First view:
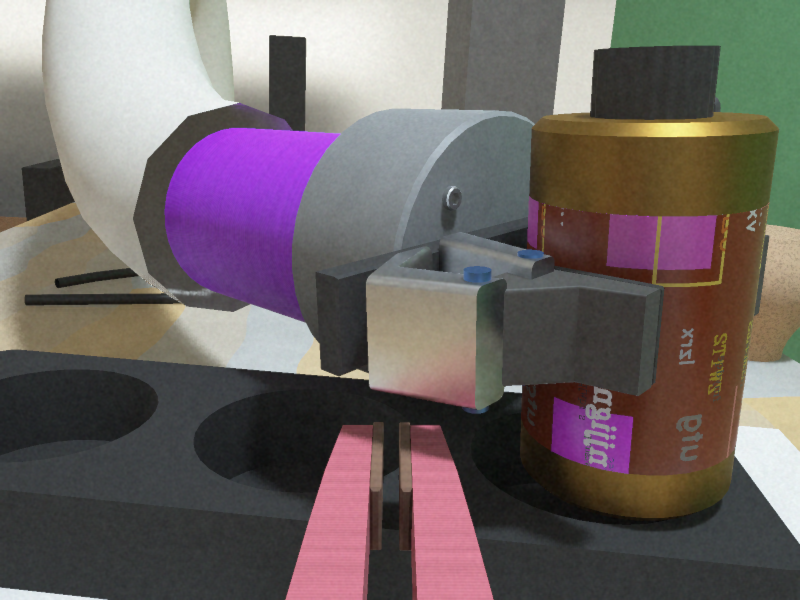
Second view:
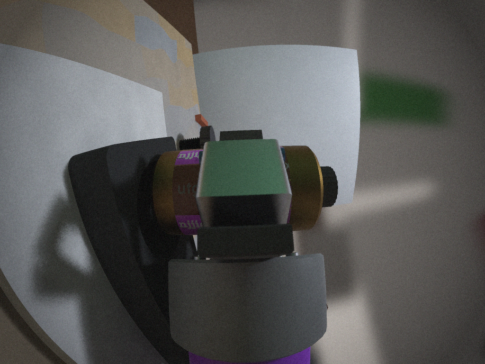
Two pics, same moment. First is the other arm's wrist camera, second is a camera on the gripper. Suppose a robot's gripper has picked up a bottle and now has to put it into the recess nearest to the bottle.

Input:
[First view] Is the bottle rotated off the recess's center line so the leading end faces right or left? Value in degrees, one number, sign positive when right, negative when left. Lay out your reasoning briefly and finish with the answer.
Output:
Leading end at (620, 467)
50 mm back along its center line: (639, 242)
If it were straight, that would be at (655, 241)
The difference has a component of 16.4 px left
At about 5.34 px/mm, that's 16.4 / 5.34 = 3.1 mm
Its back end leans asin(3.1 / 50) = 4° that way, so its leading end points right
So: 4
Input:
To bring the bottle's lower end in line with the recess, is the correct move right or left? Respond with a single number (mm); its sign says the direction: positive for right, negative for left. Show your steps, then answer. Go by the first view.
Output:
Leading end at (620, 467), recess at (583, 459)
Gap along the axis ≈ 1.6 mm
Pushed straight in, it lands at (619, 473)
Its miss has a component of 38.3 px right
Scale that way ≈ 4.73 px/mm
Offset = 38.3 / 4.73 = 8.1 mm
So: -8.1
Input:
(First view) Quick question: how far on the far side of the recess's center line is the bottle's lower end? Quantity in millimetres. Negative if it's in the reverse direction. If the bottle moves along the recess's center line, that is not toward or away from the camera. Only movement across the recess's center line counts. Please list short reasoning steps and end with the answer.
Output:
The first view: leading end at (620, 467), recess at (583, 459)
The second view: leading end at (167, 193), recess at (163, 209)
Let g be the gap along the axis, d the offset away from the first view's camera, and s the offset to the right in the first view
s ≈ 8.1 mm
In the first view it looks -0.2 mm out along the axis: 0.89 g + 0.45 d - 0.01 s = -0.2
In the second view it looks 2.5 mm out along the axis: 0.9 g - 0.44 d - 0.05 s = 2.5
Solving: g = 1.6 mm, d = -3.4 mm
So: -3.4
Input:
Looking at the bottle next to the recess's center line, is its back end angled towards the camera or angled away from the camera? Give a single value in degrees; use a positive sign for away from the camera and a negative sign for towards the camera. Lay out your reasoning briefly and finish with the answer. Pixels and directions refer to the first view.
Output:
If it were straight, the bottle would be seen about 63° from end-on
It's seen about 61° from end-on
Its back end leans 63 - 61 = 2° towards the camera, so its leading end points away from the camera
So: -2
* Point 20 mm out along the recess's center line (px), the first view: (594, 376)
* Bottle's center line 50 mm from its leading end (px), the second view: (263, 189)
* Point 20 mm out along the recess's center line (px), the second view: (200, 206)
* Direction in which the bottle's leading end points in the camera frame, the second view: [-1.00, 0.04, 0.00]
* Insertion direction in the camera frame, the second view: [-0.99, 0.10, 0.04]
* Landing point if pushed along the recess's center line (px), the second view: (164, 193)
